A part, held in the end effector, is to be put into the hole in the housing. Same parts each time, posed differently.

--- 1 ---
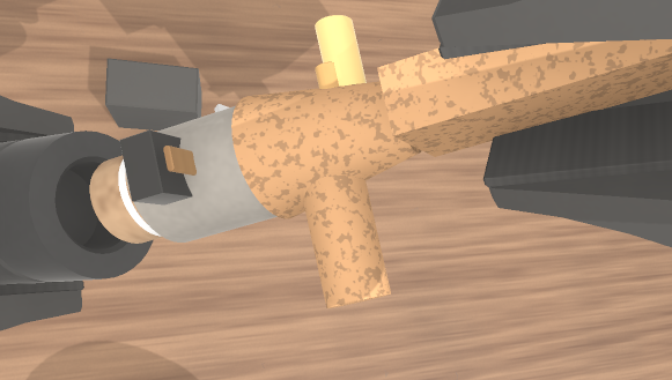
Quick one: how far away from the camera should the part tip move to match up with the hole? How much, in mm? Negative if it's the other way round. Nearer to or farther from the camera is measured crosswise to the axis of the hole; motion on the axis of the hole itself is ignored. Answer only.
0.0
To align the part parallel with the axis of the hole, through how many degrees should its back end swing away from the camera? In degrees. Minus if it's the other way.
-6
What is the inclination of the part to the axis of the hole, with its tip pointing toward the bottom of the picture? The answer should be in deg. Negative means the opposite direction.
9
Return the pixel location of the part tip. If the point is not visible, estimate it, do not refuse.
(124, 202)
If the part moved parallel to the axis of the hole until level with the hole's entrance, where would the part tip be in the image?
(100, 204)
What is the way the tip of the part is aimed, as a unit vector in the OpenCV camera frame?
[-0.95, 0.24, 0.20]
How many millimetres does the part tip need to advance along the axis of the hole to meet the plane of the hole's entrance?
3.1 mm

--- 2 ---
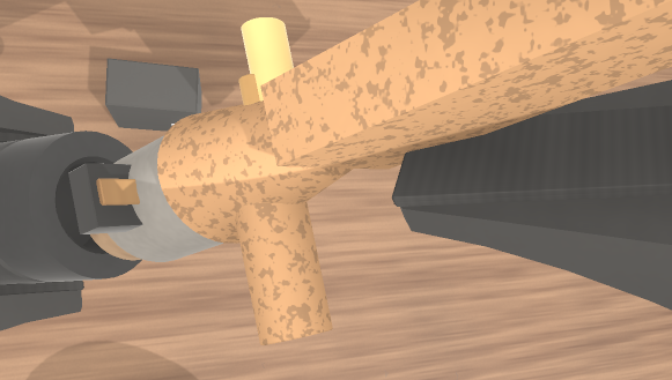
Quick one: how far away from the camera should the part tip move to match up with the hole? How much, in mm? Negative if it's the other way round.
-1.6
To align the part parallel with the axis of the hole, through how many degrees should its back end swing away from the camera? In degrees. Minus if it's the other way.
16
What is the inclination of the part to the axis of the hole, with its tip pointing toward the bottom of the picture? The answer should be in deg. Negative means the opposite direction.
10
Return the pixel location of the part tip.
(127, 219)
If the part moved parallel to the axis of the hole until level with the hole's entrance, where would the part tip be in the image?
(116, 220)
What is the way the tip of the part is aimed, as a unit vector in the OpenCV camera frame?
[-0.81, 0.20, 0.54]
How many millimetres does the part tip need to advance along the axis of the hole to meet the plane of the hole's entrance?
1.5 mm

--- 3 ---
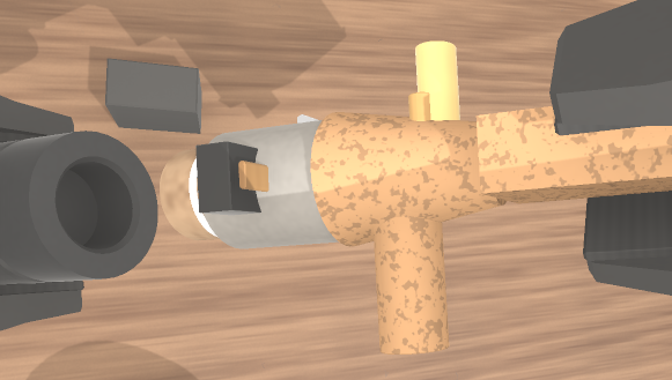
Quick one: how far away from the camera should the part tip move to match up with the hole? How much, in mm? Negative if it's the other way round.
0.0
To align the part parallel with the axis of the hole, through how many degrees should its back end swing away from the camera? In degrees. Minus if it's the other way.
0
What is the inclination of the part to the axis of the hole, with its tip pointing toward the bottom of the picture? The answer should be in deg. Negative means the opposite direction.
0
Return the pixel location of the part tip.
(192, 195)
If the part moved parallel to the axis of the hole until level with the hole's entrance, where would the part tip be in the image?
(100, 205)
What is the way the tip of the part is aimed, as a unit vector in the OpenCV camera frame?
[-0.96, 0.06, 0.29]
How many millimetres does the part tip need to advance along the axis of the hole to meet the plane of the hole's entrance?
11.6 mm

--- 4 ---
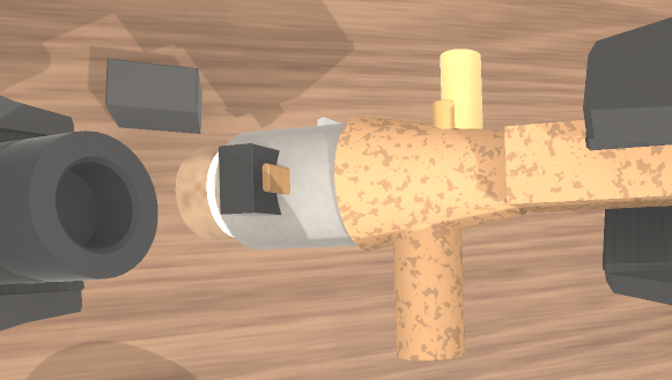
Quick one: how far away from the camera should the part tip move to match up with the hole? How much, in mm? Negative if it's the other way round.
0.0
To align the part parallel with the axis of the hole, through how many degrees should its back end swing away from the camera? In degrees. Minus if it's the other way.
-1
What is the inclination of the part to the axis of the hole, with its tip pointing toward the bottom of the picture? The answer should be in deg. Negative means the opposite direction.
-2
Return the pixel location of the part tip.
(206, 194)
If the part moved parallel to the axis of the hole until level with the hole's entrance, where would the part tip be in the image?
(100, 205)
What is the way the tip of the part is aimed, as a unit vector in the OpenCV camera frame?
[-0.97, 0.03, 0.26]
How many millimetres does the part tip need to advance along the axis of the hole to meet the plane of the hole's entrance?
13.2 mm

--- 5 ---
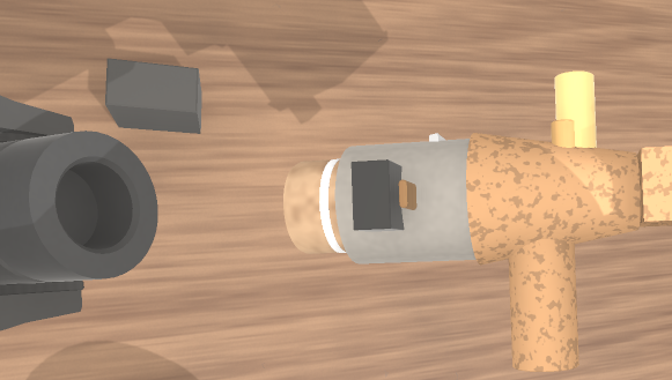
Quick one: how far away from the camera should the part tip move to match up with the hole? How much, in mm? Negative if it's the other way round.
-1.7
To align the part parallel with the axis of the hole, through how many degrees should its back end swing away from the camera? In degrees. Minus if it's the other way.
-8
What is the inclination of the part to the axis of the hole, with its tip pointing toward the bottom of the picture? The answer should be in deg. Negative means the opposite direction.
-2
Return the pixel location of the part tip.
(303, 208)
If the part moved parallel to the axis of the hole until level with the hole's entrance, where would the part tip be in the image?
(117, 224)
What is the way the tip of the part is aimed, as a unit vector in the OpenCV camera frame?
[-0.99, 0.04, 0.14]
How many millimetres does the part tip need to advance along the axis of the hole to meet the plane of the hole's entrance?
22.6 mm

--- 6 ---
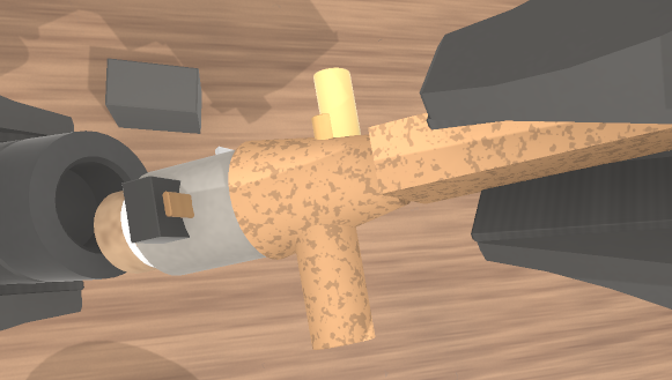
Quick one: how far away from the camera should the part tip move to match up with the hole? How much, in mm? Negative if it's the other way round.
-2.1
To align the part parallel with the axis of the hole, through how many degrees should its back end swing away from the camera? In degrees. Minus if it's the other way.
-4
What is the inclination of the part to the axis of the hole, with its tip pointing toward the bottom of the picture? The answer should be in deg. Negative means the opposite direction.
7
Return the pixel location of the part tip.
(127, 233)
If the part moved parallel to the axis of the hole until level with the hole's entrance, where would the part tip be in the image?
(121, 233)
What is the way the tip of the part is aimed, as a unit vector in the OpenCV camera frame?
[-0.95, 0.19, 0.23]
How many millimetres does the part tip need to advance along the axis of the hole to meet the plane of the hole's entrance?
0.7 mm
